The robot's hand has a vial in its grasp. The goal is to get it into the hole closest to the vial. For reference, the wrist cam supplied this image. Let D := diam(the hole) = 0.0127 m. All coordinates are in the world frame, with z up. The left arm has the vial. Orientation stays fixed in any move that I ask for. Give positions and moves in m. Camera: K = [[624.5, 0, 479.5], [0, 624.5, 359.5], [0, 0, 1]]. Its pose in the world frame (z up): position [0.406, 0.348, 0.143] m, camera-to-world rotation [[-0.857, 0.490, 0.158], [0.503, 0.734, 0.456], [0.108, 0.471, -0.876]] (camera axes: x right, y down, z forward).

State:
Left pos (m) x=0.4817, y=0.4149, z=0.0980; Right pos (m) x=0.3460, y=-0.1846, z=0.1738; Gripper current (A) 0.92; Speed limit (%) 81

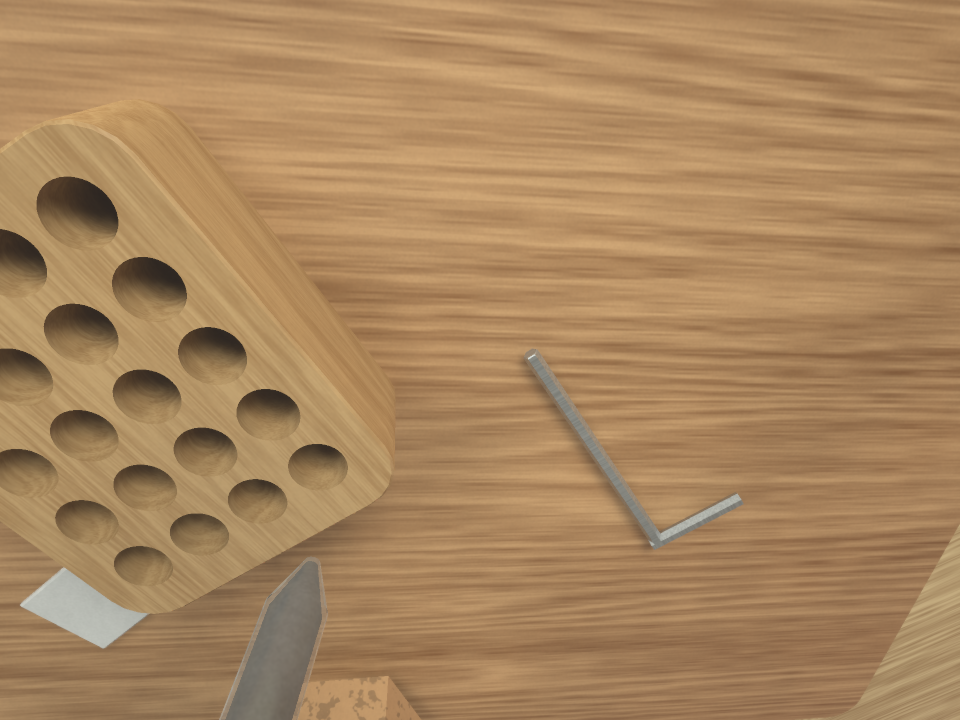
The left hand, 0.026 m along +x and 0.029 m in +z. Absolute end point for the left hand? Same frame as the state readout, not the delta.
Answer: x=0.5077, y=0.4149, z=0.1270
